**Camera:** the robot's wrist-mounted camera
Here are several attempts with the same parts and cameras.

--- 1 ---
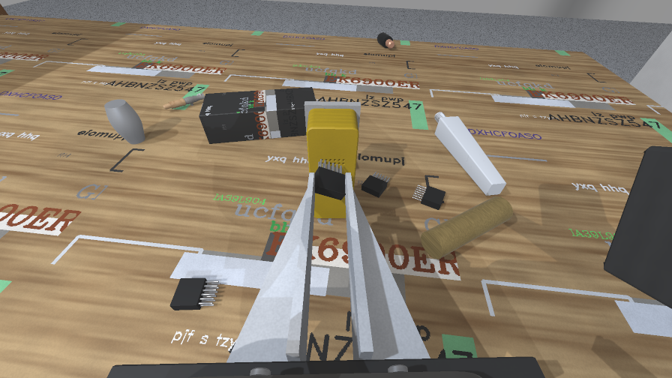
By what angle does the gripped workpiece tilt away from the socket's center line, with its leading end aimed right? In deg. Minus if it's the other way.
0
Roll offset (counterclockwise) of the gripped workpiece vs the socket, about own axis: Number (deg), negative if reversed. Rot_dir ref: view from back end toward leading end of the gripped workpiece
-25
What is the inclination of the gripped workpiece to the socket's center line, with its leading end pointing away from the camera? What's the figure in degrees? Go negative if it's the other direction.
-6
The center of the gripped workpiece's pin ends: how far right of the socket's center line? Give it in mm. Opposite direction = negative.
-1.5
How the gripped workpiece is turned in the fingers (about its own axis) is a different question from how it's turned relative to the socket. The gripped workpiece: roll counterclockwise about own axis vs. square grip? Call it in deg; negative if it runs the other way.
-25
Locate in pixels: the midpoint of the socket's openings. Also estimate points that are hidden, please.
(332, 161)
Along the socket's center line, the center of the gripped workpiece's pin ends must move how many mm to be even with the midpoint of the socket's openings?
2.4 mm

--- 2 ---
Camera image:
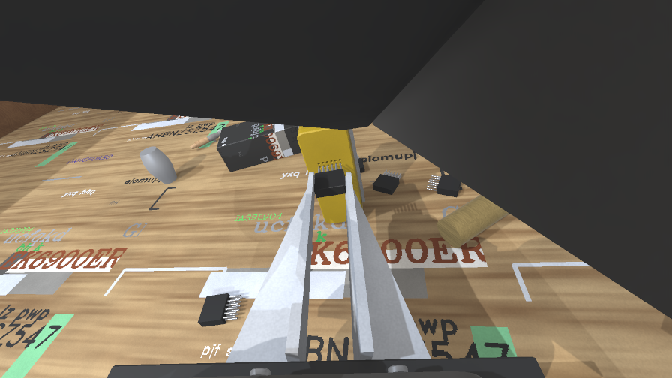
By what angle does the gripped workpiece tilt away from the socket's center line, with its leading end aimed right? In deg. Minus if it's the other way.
0
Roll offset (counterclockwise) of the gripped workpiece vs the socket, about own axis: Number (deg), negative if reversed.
0
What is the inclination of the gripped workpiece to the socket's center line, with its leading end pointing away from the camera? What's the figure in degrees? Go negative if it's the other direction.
0
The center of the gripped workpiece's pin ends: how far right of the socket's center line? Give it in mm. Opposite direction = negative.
0.1
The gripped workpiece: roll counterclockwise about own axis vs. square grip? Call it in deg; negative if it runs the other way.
12
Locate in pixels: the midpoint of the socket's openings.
(330, 163)
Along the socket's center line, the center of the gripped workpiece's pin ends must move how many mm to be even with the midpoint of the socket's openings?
3.6 mm

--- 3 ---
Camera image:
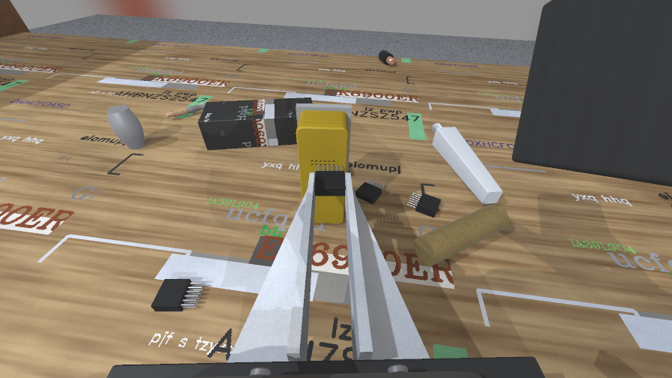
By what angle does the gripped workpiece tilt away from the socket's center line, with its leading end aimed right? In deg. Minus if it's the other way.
-2
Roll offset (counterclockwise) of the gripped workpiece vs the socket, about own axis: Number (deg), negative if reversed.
0
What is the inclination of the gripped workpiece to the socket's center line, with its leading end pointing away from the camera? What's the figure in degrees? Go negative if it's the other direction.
0
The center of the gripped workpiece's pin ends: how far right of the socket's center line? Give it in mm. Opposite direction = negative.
4.3
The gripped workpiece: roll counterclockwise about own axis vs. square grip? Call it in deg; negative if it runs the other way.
0
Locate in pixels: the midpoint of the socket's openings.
(323, 163)
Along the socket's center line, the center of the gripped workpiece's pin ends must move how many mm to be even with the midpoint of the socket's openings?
1.4 mm

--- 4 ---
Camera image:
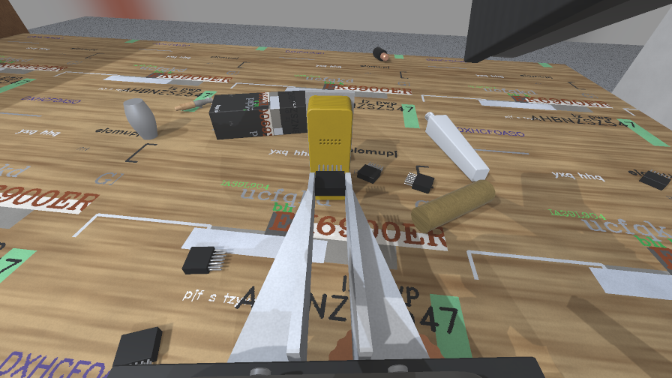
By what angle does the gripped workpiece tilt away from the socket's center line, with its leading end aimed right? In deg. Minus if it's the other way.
0
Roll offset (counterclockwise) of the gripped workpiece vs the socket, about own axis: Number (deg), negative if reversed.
0
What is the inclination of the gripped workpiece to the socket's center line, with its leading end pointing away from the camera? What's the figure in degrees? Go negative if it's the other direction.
0
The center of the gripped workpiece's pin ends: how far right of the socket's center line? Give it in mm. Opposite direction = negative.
0.0
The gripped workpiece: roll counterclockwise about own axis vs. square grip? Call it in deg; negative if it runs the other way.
0
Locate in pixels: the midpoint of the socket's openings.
(330, 142)
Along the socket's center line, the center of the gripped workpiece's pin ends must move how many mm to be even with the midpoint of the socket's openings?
27.9 mm

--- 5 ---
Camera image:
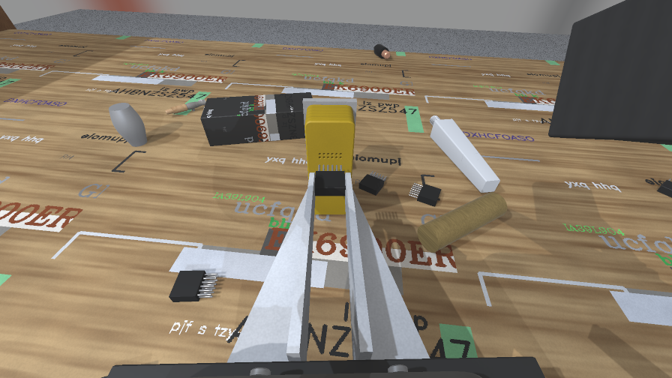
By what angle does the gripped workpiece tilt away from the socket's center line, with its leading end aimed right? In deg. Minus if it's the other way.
0
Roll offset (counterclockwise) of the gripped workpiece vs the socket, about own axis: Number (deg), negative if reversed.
0
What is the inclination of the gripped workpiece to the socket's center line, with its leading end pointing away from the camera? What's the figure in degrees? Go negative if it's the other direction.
1
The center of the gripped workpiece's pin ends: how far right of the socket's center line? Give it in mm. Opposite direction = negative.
-0.1
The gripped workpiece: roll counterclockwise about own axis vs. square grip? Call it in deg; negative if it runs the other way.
0
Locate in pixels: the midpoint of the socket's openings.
(330, 155)
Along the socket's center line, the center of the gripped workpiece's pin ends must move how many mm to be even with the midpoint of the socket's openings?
9.3 mm

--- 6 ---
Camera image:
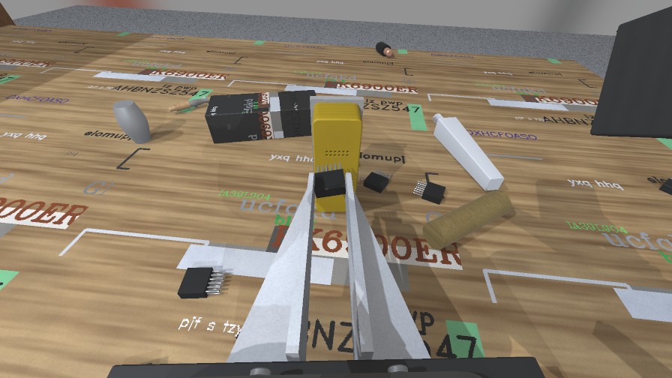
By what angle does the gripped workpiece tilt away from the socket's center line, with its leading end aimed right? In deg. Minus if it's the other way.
-1
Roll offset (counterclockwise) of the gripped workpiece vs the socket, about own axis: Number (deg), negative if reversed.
11
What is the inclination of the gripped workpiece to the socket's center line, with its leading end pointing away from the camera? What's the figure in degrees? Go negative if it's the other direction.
-1
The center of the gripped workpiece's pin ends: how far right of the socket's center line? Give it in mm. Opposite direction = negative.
-4.9
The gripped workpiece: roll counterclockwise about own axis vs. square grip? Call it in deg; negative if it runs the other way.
10
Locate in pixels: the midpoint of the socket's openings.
(337, 153)
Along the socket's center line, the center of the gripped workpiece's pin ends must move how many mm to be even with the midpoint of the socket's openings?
10.6 mm

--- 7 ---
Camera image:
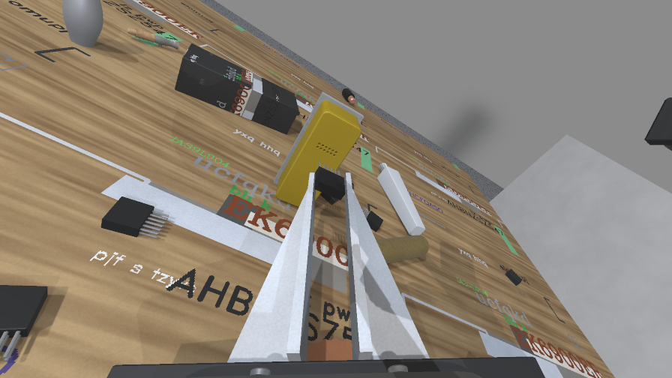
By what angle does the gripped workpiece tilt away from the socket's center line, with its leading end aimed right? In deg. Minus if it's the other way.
0
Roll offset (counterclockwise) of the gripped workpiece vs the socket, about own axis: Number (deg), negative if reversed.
0
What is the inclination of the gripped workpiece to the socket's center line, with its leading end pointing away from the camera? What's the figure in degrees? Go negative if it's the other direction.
0
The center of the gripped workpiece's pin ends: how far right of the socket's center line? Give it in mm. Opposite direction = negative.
0.0
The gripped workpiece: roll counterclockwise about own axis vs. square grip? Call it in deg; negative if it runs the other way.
-30
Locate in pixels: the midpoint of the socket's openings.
(326, 149)
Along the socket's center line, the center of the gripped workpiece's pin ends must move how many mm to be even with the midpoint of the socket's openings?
23.5 mm

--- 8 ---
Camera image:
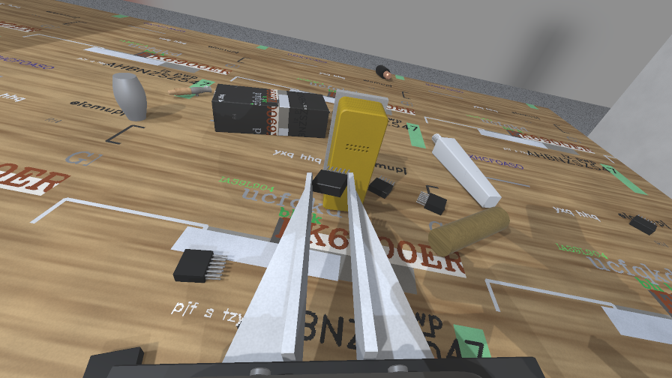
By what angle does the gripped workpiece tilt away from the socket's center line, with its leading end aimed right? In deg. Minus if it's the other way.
19
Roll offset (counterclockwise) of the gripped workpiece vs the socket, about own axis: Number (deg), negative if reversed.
9
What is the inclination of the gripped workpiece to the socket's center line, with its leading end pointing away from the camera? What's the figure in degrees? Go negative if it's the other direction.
7
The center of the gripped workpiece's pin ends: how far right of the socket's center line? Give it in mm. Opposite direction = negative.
-12.5
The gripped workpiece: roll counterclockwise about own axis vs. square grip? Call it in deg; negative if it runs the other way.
-1
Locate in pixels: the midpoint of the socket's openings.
(357, 148)
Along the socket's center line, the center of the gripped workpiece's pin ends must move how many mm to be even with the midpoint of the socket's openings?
13.1 mm
